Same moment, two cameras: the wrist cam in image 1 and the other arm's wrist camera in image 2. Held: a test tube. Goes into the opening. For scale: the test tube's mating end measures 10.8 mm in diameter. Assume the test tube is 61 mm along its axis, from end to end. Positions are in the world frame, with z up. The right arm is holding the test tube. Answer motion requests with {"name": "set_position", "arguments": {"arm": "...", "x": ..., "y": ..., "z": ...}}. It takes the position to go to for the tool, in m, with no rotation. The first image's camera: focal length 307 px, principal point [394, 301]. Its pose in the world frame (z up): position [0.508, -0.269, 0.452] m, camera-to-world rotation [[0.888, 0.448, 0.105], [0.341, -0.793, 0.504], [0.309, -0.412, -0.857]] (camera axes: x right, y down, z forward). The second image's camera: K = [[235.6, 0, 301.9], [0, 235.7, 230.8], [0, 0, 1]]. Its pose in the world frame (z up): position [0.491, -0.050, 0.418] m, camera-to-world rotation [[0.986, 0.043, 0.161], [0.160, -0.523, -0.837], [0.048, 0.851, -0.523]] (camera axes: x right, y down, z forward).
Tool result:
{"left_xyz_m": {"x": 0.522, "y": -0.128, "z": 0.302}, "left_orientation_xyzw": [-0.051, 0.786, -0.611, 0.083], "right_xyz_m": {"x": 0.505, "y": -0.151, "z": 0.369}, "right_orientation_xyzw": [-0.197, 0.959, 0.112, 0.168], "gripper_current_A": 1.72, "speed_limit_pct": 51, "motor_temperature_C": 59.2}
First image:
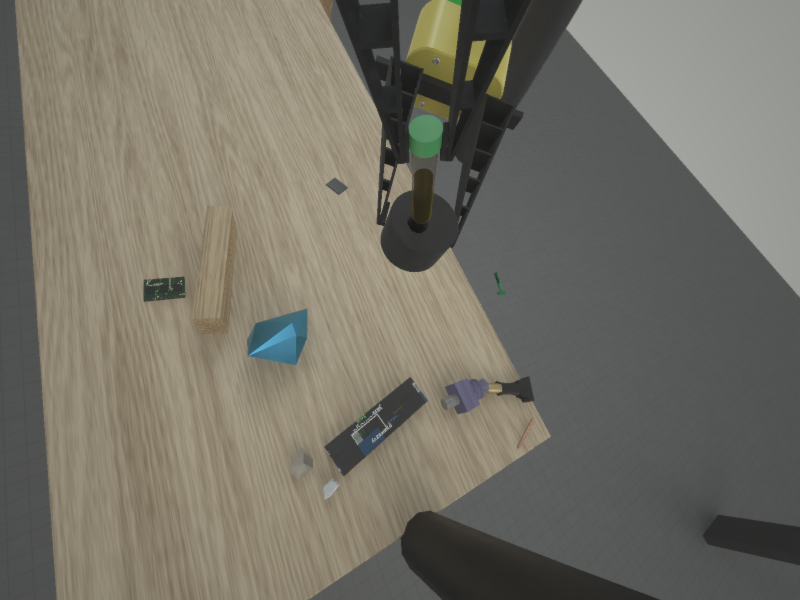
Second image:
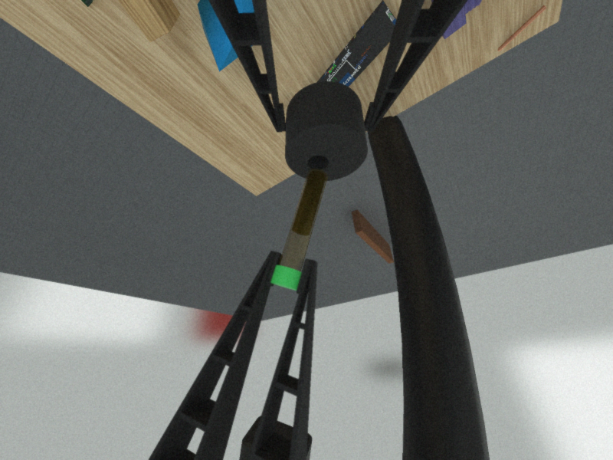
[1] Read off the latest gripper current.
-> 1.72 A

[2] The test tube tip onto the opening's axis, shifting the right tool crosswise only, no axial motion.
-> {"name": "set_position", "arguments": {"arm": "right", "x": 0.505, "y": -0.151, "z": 0.369}}
